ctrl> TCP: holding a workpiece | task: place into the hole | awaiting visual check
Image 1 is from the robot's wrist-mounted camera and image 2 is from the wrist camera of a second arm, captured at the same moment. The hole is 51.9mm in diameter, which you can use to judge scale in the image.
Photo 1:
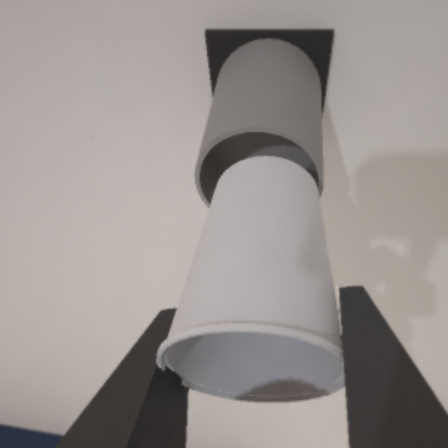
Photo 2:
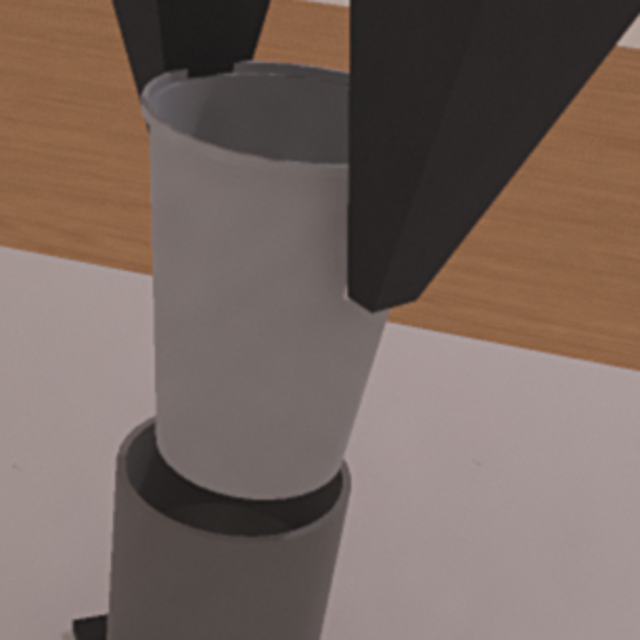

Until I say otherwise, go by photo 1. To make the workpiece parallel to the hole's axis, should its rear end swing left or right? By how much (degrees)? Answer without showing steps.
0 deg

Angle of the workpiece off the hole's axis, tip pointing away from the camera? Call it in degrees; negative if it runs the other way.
0
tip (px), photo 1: [266, 200]
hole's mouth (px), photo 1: [258, 185]
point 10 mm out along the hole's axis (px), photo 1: [256, 202]
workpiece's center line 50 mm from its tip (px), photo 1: [258, 301]
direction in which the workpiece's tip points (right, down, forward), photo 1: [0.08, -0.84, 0.54]
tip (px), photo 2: [249, 441]
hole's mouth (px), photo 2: [234, 467]
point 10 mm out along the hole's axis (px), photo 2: [238, 432]
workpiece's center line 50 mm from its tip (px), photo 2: [278, 238]
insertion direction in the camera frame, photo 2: [-0.07, 0.81, 0.59]
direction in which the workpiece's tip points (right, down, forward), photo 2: [-0.08, 0.80, 0.59]
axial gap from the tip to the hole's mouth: 10.0 mm
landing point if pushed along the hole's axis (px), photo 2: [245, 477]
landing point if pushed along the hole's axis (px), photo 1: [268, 184]
